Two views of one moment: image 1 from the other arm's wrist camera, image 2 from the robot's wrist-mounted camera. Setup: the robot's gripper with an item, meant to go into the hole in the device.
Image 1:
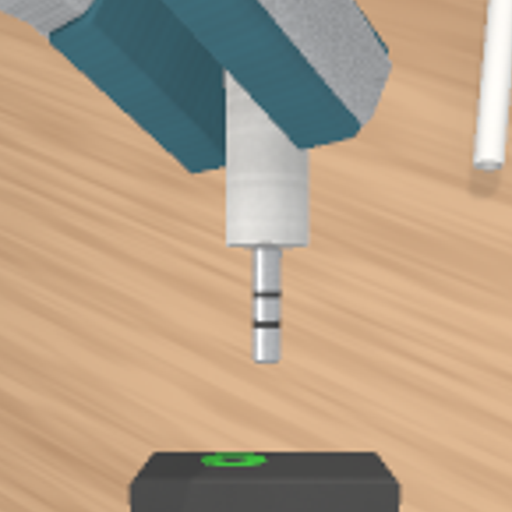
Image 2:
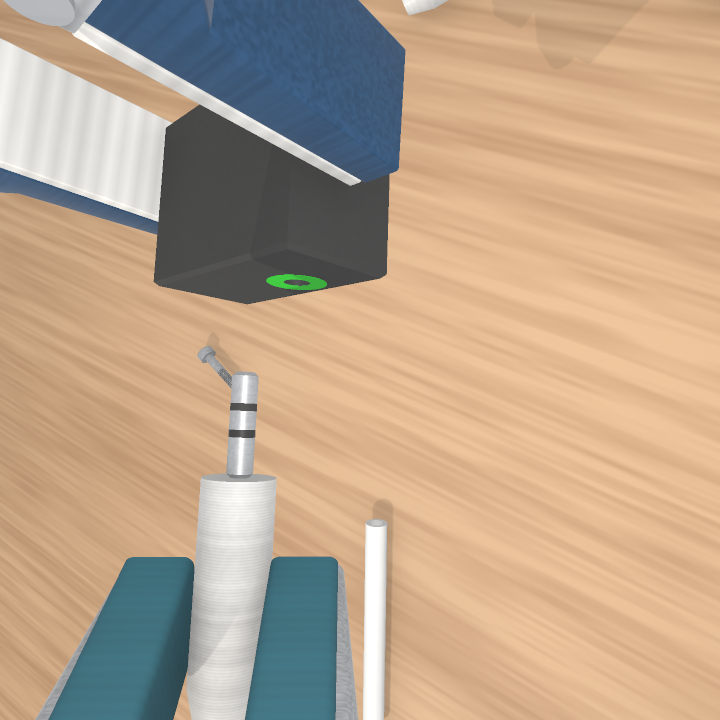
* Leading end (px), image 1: [266, 363]
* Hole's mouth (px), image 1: [233, 459]
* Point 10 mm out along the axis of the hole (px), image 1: [233, 382]
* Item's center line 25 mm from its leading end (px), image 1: [267, 150]
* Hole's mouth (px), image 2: [296, 282]
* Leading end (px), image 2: [245, 372]
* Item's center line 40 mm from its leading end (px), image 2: [226, 685]
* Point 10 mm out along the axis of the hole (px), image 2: [293, 353]
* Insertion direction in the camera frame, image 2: [0.03, -0.99, 0.11]
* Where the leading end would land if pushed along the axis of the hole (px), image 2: [251, 280]
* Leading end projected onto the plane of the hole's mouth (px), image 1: [266, 467]
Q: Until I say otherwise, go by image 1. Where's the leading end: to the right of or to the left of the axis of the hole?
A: Right
